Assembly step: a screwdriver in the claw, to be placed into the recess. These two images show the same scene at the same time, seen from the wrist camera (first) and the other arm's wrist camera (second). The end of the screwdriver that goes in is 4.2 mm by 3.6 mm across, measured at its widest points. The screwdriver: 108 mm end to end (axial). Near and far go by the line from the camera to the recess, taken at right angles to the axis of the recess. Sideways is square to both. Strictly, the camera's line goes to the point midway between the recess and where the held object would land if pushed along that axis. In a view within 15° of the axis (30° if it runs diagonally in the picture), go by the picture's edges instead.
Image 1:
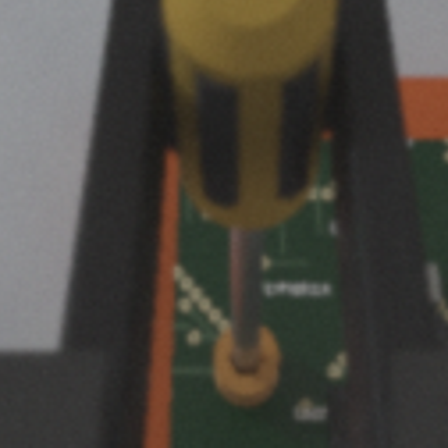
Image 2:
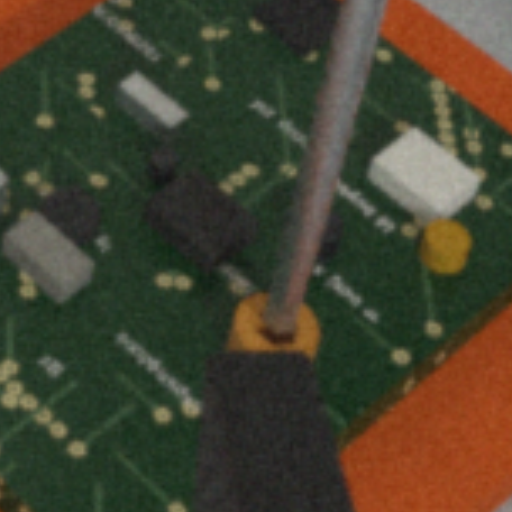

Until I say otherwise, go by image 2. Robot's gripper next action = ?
It's lined up and straight, so push it straight in.
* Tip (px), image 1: (246, 354)
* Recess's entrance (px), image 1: (246, 357)
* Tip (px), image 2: (279, 320)
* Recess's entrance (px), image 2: (277, 327)
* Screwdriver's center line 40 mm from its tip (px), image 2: (342, 85)
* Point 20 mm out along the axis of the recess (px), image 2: (307, 216)
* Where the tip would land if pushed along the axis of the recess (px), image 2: (277, 327)
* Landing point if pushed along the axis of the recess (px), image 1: (246, 357)
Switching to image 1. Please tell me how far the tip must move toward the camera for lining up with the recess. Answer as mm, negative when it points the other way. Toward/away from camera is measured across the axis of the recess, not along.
0.0
